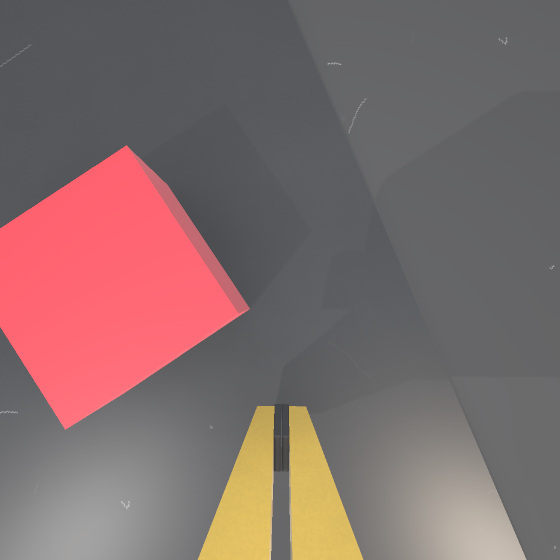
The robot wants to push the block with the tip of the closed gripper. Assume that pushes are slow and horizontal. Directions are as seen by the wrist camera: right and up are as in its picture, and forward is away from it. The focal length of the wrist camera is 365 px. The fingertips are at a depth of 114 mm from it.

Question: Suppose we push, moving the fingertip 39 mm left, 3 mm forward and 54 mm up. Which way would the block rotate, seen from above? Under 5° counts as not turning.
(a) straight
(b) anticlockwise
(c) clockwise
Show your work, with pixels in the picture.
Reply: The push goes from [281, 419] to [160, 246].
In the picture, it goes mostly up.
The center of mass is at [125, 286]. Projected to the push's height, it's at [135, 287].
The push's line passes right of the center of mass.
Pushing up, right of the center of mass, turns it counterclockwise.
Answer: b

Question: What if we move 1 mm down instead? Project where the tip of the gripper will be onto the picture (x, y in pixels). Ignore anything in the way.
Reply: [281, 422]
